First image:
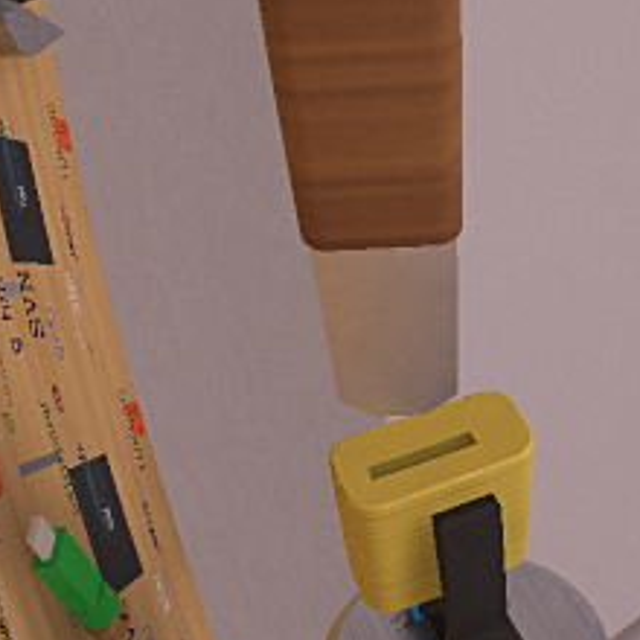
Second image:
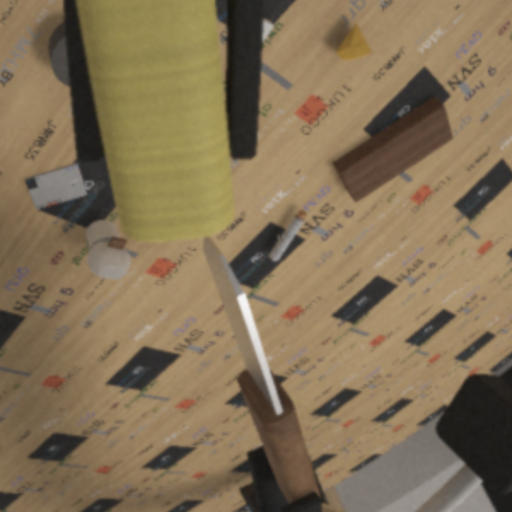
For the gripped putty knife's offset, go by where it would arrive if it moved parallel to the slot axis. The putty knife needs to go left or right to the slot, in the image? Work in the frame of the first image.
Right

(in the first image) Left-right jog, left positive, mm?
-3.5 mm

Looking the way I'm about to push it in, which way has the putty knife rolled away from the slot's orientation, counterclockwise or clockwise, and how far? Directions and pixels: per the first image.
Clockwise, 19.9°.

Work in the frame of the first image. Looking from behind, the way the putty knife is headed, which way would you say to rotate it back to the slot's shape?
Counterclockwise.

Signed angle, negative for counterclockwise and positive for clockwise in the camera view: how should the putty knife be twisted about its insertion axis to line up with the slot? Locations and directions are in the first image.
-19.9°

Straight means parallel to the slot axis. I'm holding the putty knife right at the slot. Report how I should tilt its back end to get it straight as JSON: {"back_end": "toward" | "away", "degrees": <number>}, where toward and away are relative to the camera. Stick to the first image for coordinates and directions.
{"back_end": "away", "degrees": 10.6}

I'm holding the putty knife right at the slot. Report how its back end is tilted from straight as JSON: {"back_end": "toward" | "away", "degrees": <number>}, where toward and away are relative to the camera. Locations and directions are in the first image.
{"back_end": "toward", "degrees": 10.6}

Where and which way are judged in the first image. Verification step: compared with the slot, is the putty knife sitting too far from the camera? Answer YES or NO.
NO

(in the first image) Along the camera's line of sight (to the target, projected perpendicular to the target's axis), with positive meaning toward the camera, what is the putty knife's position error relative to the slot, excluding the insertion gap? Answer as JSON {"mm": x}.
{"mm": 5.4}
